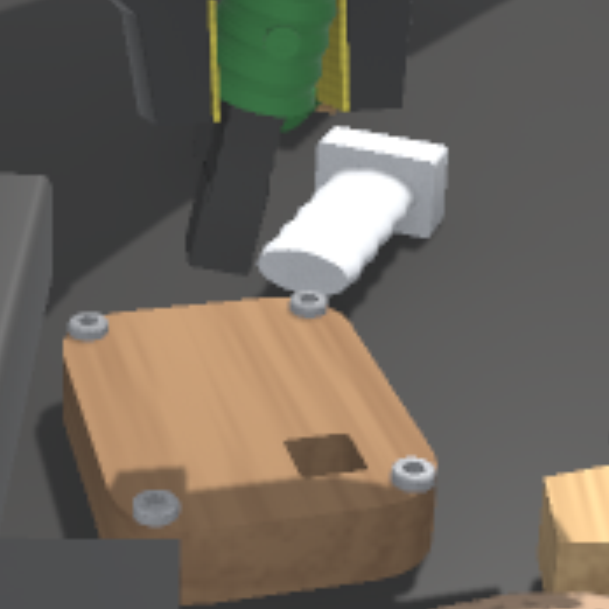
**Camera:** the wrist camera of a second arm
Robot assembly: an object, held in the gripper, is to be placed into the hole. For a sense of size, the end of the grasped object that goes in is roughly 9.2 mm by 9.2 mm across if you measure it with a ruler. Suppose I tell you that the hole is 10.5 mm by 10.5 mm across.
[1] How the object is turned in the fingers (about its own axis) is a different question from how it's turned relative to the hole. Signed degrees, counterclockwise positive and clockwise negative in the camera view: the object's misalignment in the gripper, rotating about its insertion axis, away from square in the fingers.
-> -10°
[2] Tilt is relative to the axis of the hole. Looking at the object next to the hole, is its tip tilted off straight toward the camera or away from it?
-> Its tip is tilted off toward the camera.
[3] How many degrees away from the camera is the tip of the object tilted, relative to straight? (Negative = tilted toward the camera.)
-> -4°
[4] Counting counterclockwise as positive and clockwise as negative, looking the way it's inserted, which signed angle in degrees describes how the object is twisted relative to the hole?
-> -10°
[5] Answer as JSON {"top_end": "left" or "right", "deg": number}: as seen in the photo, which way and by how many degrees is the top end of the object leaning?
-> {"top_end": "right", "deg": 11}
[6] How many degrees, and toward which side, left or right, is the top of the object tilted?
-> 11 degrees, right
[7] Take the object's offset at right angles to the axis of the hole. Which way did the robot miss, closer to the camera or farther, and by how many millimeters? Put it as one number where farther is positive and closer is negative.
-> +5.7 mm
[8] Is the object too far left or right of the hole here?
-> left
